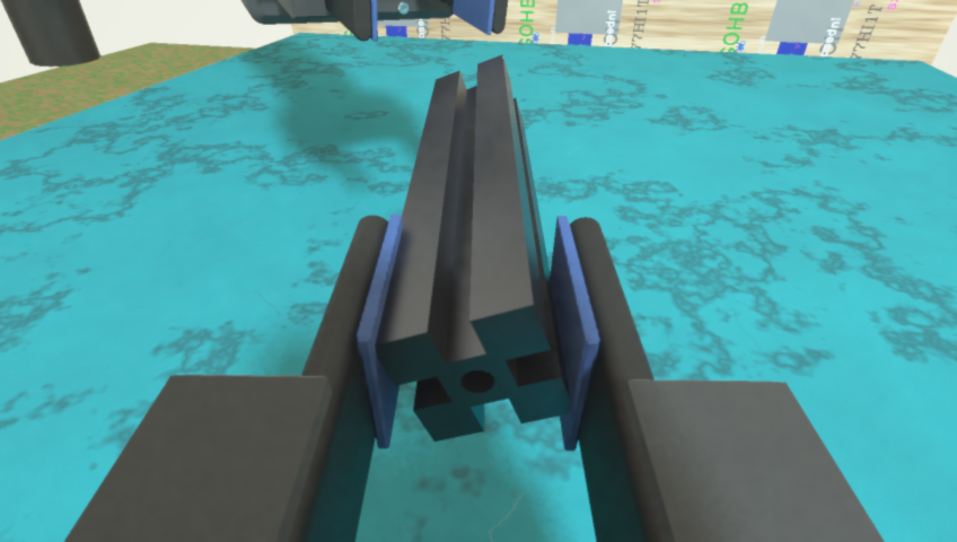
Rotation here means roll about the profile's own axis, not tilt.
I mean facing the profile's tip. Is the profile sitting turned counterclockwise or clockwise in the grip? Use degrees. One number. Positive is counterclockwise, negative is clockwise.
-20

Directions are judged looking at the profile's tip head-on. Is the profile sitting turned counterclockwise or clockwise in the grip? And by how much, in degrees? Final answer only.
20° clockwise
